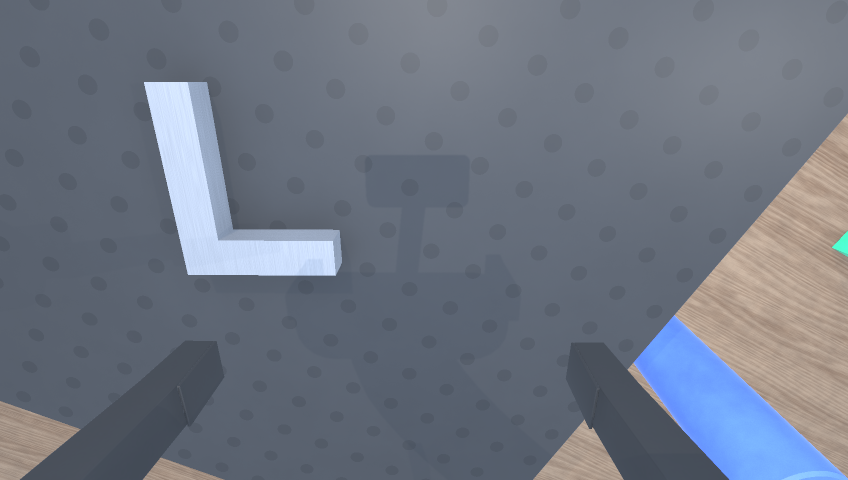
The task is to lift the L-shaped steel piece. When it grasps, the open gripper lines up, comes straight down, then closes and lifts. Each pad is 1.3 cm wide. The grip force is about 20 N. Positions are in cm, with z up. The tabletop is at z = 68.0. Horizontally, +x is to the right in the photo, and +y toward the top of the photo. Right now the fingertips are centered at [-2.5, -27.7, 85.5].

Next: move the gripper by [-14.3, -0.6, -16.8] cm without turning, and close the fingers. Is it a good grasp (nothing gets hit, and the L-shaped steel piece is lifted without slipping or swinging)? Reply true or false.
true

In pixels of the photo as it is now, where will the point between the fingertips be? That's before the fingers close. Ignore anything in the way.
[207, 213]

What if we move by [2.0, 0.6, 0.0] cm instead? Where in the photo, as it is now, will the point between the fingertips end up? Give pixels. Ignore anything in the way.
[460, 343]

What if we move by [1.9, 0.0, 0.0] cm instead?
[456, 360]

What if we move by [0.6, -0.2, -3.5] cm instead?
[416, 306]

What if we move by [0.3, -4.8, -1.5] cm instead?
[407, 438]

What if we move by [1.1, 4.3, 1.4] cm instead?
[432, 246]

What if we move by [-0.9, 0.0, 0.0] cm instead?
[363, 359]

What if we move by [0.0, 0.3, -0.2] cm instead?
[394, 349]
